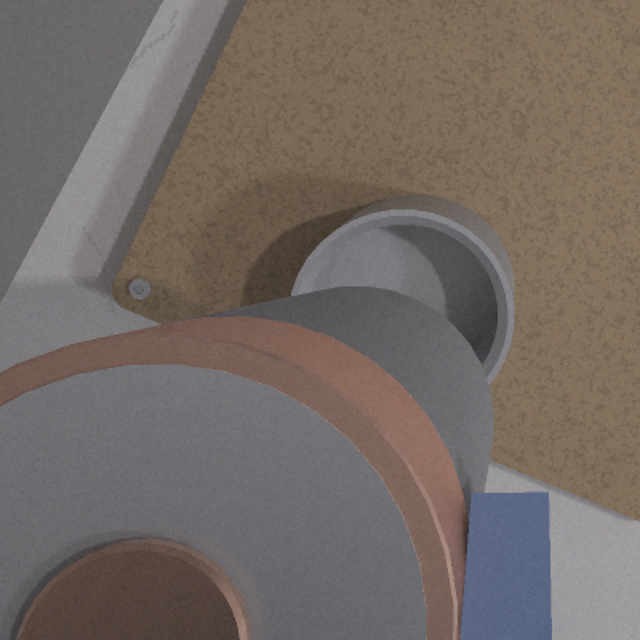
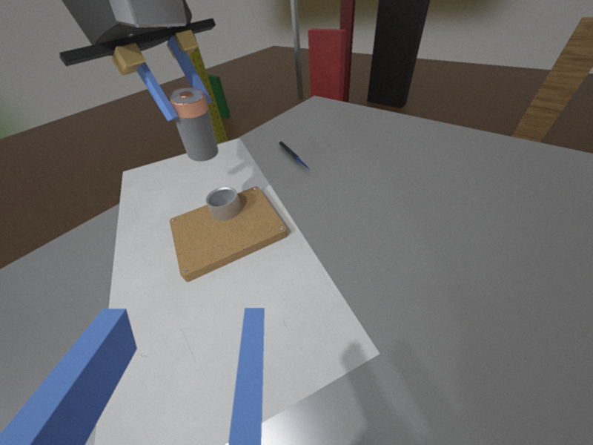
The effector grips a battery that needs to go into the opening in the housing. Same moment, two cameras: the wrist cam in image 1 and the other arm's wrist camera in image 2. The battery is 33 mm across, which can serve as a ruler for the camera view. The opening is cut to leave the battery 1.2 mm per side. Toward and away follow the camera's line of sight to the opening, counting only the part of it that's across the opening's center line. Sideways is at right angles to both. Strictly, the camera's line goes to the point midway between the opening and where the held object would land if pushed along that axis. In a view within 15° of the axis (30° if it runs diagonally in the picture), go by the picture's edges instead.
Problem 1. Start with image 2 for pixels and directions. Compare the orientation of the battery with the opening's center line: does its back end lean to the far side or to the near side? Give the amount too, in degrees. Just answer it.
Near side, 8°
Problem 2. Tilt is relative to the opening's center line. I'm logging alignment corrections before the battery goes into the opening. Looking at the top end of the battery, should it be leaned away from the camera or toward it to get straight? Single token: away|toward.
away
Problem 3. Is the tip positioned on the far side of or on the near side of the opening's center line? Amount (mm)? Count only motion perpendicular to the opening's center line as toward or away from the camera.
Near side, 4 mm
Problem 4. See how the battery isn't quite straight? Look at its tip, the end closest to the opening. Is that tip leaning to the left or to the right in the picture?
Left
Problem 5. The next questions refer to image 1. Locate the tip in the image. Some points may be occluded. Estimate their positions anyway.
(351, 427)
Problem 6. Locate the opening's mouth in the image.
(402, 318)
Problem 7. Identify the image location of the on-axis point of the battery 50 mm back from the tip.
(209, 576)
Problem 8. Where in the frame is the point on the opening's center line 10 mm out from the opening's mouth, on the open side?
(396, 332)
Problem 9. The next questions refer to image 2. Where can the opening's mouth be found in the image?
(221, 196)
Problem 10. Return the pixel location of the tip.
(203, 152)
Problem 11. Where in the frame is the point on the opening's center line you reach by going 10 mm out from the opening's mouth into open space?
(219, 190)
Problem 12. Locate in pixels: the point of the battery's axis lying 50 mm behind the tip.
(189, 107)
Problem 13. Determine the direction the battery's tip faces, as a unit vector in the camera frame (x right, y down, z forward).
[-0.05, 0.61, 0.79]
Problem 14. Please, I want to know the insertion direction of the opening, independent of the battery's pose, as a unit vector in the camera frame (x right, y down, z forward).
[0.09, 0.68, 0.72]
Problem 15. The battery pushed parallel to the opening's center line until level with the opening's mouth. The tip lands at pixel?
(222, 198)
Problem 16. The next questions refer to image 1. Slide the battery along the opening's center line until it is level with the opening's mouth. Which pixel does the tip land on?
(414, 298)
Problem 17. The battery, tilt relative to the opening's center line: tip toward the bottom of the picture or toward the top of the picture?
Down
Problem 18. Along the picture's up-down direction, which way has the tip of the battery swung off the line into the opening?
Downward
